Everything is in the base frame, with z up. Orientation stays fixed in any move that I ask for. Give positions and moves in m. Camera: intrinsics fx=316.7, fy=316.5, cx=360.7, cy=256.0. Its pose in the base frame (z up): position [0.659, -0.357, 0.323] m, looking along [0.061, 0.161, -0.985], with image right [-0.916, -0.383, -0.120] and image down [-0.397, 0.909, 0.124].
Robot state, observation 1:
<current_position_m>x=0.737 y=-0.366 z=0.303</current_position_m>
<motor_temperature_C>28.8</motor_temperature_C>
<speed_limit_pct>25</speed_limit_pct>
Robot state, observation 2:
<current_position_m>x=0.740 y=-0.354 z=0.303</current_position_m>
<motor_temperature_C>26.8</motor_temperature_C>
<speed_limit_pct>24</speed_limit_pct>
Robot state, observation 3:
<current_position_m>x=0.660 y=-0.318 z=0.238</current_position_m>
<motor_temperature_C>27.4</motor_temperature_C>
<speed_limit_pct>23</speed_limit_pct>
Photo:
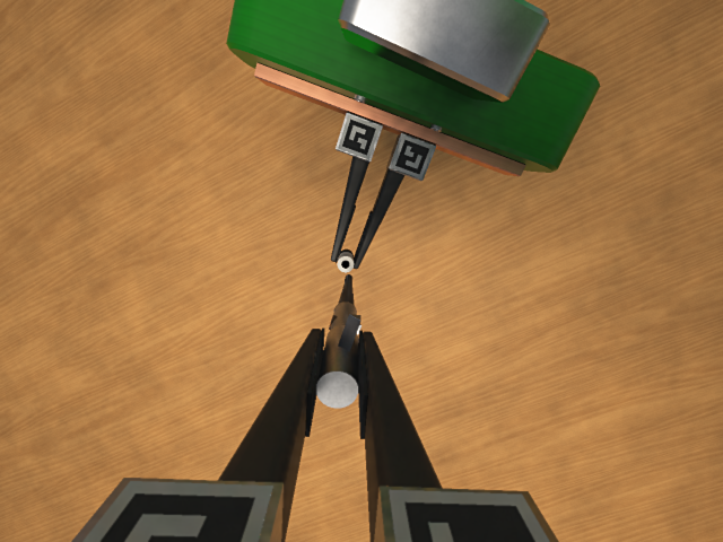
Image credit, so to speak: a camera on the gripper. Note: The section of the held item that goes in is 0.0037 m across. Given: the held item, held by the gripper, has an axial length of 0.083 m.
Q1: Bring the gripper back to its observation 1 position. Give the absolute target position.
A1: x=0.737 y=-0.366 z=0.303
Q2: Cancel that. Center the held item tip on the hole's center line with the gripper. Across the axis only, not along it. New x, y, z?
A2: x=0.664 y=-0.324 z=0.239
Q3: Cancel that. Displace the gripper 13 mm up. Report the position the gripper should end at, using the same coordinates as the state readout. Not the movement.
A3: x=0.660 y=-0.318 z=0.251
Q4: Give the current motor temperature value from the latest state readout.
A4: 27.4 C
